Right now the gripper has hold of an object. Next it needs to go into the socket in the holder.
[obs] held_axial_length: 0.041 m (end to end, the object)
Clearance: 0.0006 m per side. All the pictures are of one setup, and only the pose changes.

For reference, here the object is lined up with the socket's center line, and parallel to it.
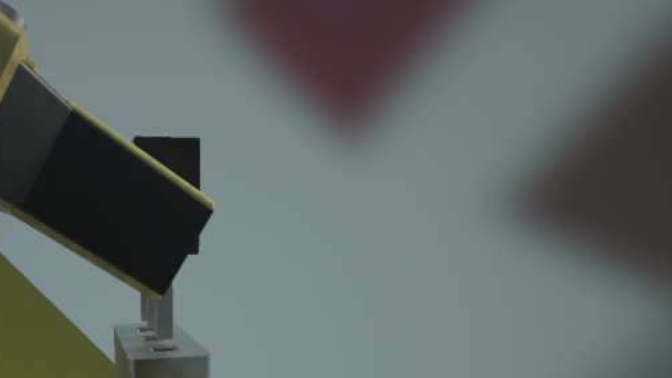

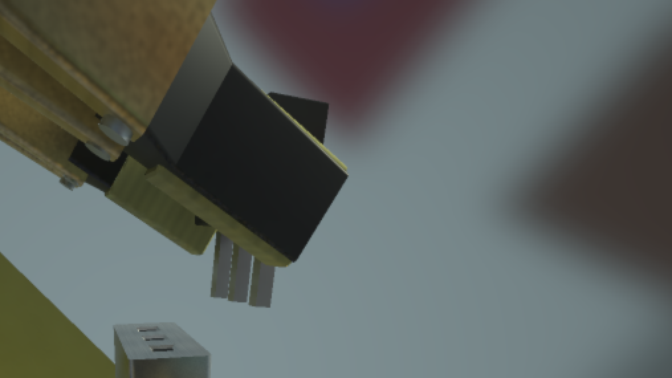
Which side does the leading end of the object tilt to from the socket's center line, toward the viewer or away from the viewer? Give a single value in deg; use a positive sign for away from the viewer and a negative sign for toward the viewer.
-4
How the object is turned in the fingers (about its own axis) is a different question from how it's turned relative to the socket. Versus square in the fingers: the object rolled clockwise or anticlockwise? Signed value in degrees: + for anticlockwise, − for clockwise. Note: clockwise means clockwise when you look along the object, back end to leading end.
0

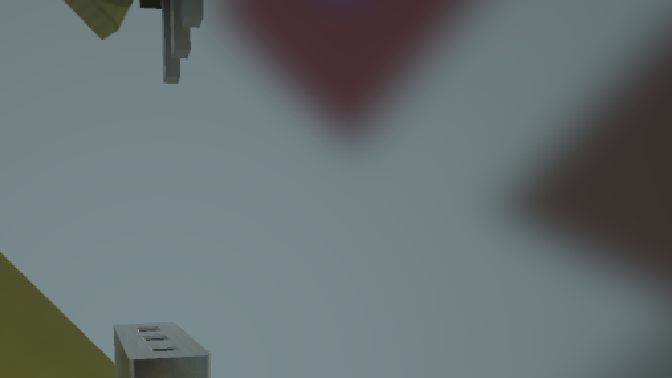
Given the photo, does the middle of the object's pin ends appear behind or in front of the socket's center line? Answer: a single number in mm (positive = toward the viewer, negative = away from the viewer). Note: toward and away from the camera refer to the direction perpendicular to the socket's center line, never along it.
-0.7
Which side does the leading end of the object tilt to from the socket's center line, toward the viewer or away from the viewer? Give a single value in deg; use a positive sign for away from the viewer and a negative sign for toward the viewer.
-8

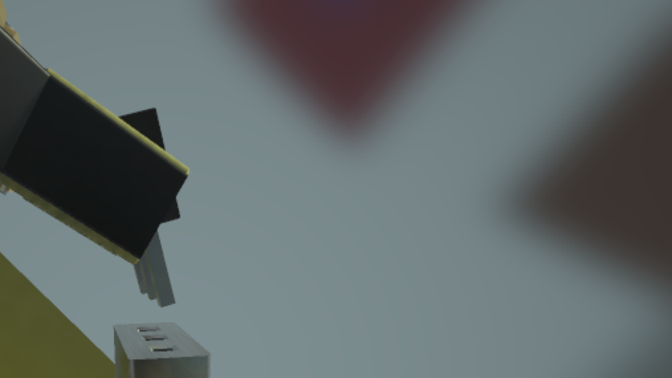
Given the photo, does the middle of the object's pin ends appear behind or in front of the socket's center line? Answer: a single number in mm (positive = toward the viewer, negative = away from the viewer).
-8.4
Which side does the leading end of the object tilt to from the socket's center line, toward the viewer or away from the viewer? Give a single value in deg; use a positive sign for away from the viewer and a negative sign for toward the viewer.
4
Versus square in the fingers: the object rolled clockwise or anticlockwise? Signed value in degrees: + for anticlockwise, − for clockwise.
3

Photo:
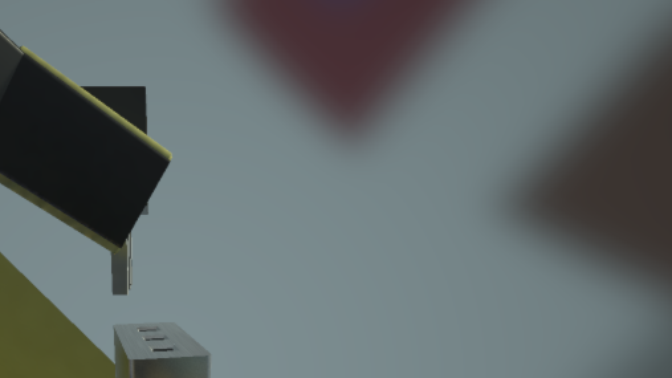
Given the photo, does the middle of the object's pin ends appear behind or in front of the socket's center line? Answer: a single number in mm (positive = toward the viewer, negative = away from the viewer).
-4.1
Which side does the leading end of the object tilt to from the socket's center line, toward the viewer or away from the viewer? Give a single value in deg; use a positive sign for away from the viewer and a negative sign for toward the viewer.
0
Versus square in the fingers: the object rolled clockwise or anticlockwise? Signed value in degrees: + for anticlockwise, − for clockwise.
-9

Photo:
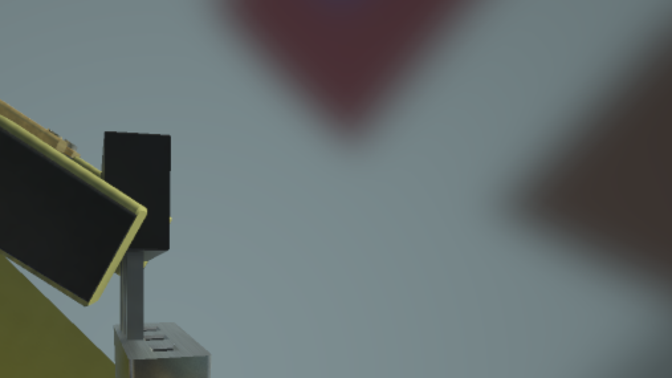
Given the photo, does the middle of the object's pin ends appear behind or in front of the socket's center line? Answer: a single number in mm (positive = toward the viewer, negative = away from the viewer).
3.3
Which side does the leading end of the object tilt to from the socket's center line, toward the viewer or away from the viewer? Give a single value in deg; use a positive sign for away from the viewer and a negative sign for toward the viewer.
-6
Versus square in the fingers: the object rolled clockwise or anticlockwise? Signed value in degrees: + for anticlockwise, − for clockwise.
15

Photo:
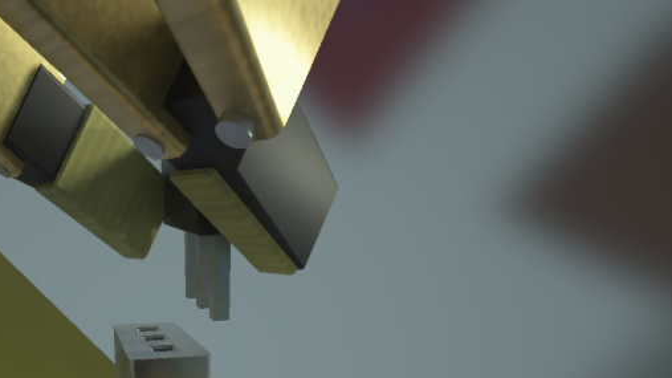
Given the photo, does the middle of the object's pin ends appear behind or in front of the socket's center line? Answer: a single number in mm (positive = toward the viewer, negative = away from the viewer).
0.4
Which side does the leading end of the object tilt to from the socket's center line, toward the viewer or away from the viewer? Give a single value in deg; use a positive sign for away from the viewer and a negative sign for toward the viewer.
5
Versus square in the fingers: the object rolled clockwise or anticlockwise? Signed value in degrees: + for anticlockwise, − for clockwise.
-32

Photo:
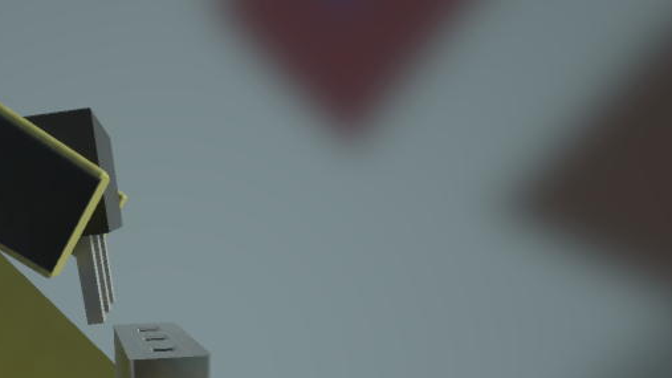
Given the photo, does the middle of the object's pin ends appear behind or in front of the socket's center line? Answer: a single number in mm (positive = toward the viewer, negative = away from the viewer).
0.9
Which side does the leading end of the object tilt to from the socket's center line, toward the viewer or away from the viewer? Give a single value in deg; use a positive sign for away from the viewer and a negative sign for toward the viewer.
2
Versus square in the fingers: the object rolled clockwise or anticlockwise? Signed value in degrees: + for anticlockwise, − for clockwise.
0
